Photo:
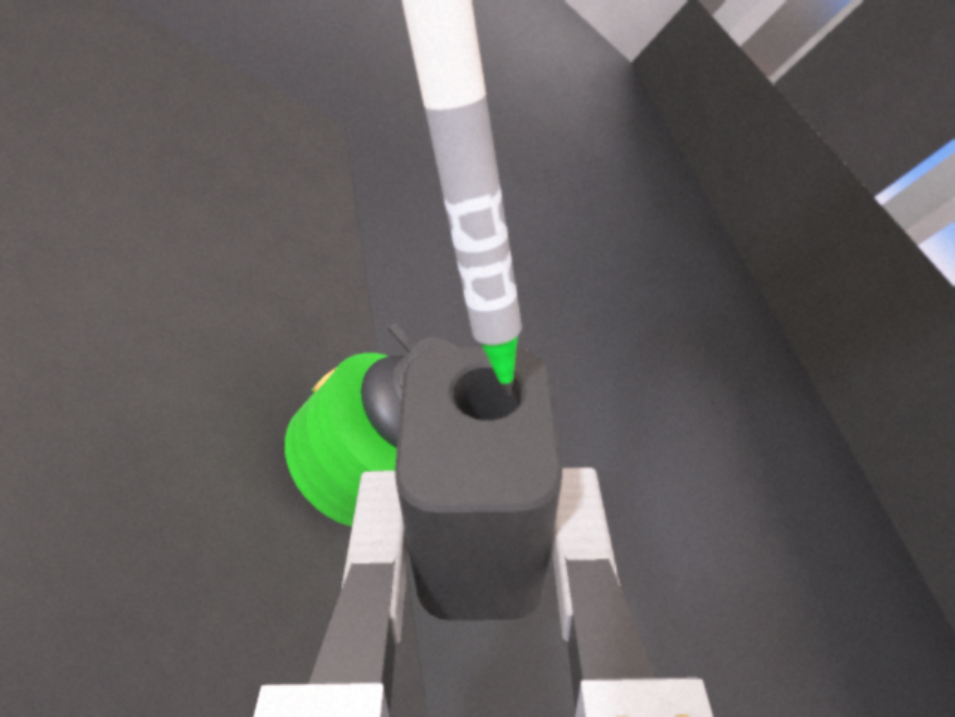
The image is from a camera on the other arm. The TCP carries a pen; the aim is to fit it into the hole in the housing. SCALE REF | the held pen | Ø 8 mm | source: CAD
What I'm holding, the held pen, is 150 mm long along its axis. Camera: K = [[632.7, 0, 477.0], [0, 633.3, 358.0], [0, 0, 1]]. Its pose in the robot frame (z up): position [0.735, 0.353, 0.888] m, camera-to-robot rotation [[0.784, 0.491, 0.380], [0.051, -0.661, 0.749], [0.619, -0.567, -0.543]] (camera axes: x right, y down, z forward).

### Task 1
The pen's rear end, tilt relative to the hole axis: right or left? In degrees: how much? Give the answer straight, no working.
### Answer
9° left
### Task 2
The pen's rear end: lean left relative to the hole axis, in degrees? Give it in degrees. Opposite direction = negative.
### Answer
9
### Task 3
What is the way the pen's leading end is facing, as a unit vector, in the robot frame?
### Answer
[0.74, -0.09, -0.66]
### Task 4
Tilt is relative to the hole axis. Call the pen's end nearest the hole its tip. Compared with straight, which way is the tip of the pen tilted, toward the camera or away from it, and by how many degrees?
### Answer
Toward the camera, 10°
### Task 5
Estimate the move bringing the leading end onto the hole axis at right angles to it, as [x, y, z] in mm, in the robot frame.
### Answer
[-3.1, 1.5, -2.3]
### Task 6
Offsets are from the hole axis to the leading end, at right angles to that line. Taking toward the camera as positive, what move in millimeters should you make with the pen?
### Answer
-1.5 mm
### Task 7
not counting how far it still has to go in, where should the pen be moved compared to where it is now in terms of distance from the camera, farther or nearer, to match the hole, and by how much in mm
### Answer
farther, 1.5 mm
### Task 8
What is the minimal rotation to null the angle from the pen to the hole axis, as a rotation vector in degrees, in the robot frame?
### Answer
[7, 10, 7]
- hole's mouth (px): (487, 390)
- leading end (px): (508, 394)
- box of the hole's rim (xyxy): [452, 364, 522, 418]
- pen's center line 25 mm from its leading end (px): (485, 268)
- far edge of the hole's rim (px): (488, 364)
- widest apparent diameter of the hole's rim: 70 px
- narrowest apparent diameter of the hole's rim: 53 px
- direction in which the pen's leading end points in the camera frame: [0.17, 0.80, 0.58]
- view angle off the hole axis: 41°
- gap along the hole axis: 0.9 mm
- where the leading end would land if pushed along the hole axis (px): (508, 397)
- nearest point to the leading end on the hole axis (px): (487, 387)
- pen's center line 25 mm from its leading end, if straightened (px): (513, 283)
